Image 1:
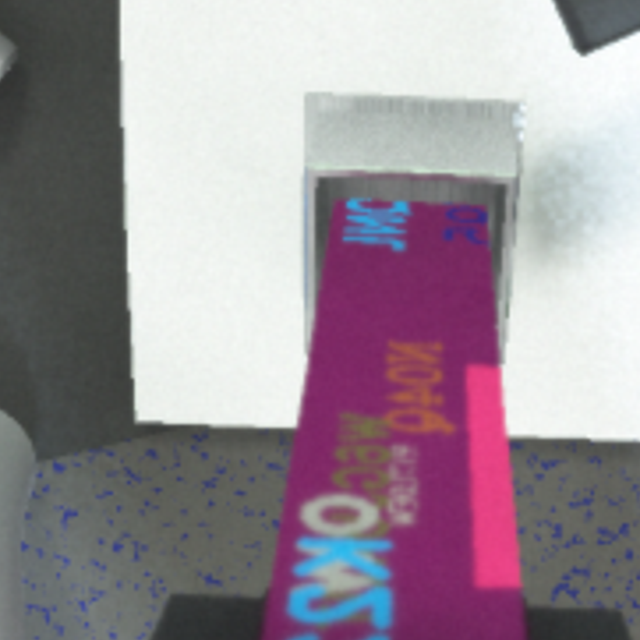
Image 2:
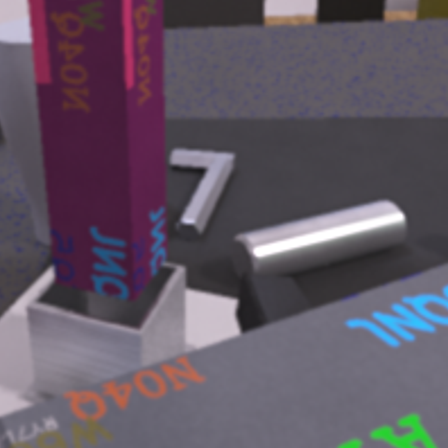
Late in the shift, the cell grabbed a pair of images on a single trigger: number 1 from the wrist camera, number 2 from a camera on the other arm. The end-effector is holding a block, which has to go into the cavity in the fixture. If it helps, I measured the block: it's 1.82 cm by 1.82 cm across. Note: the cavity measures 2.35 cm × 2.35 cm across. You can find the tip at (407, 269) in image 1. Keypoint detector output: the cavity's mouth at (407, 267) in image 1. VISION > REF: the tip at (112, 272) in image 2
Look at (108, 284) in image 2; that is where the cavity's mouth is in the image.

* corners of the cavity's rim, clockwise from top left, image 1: (315, 176), (507, 183), (495, 355), (313, 348)
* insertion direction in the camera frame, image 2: [0.06, 0.91, 0.41]
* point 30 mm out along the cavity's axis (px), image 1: (403, 375)

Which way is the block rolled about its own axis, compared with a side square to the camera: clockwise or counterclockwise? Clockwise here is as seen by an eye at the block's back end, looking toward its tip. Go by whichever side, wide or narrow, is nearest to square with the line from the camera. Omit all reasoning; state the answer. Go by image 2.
clockwise
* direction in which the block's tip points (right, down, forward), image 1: [-0.02, -0.47, 0.88]
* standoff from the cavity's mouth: 3.5 mm
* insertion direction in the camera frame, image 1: [-0.02, -0.47, 0.88]
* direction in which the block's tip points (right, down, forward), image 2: [0.06, 0.91, 0.41]

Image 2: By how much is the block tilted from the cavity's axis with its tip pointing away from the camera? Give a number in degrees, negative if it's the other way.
0
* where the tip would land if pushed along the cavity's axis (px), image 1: (408, 258)

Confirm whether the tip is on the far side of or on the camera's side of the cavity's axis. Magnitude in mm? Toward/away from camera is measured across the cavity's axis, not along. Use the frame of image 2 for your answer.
0.5 mm to the camera's side
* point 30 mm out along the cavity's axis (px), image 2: (100, 158)
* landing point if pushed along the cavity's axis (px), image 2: (113, 285)
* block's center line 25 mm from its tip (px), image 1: (404, 359)

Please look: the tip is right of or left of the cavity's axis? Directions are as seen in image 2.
right

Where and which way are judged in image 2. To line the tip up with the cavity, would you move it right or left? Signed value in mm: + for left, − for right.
+1.1
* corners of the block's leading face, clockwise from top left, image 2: (94, 246), (163, 260), (133, 301), (58, 284)
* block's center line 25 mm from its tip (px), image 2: (106, 166)
